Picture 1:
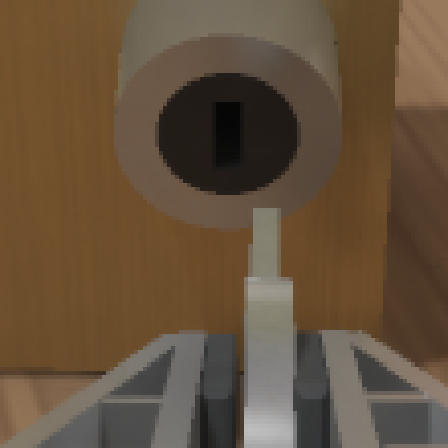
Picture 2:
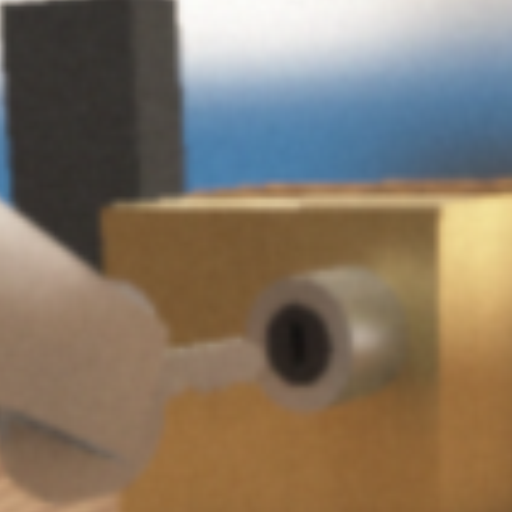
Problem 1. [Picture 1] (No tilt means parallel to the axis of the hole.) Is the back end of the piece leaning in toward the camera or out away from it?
toward

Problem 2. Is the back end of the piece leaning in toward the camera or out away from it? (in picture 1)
toward

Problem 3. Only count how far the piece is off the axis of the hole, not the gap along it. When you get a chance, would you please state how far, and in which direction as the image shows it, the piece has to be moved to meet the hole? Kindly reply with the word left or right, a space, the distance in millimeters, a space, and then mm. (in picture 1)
left 3 mm

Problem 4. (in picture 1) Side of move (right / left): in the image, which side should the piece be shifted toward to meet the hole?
Left
